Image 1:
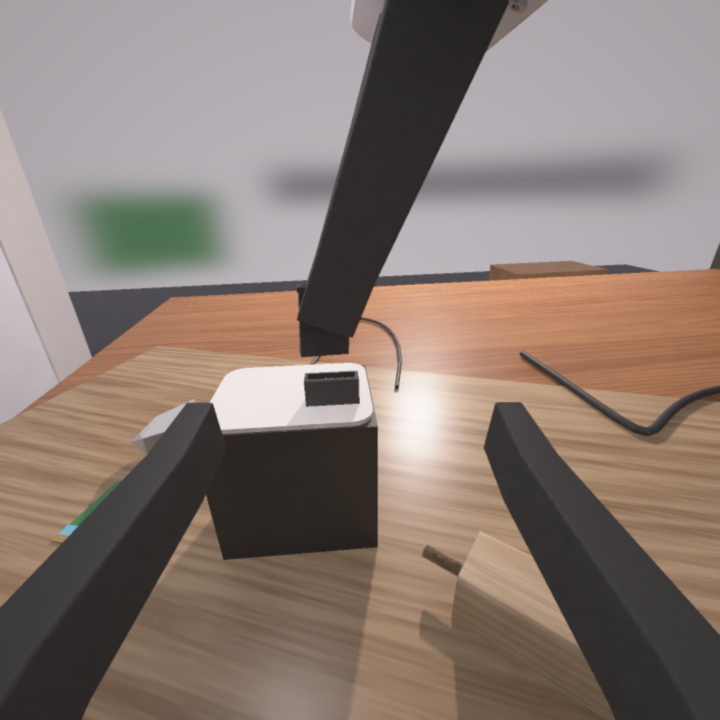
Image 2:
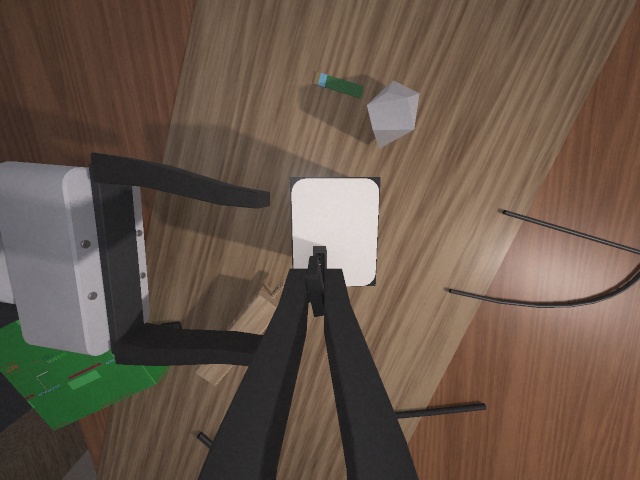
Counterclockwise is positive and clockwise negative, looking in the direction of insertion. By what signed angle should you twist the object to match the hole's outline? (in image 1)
-10.3°

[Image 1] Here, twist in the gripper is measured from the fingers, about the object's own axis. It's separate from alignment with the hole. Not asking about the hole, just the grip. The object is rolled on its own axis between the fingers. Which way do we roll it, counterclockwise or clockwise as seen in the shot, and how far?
Clockwise, 10.3°

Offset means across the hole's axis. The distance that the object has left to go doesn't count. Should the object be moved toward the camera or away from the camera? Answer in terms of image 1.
away from the camera

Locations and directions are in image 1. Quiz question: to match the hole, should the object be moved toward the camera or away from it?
Away from it

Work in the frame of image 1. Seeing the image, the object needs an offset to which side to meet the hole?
The right

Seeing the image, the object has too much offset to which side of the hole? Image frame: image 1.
The left

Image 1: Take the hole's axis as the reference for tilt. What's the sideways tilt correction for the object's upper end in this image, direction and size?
Left, 3.6°

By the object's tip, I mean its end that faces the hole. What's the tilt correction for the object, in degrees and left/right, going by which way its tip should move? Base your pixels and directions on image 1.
3.6° right
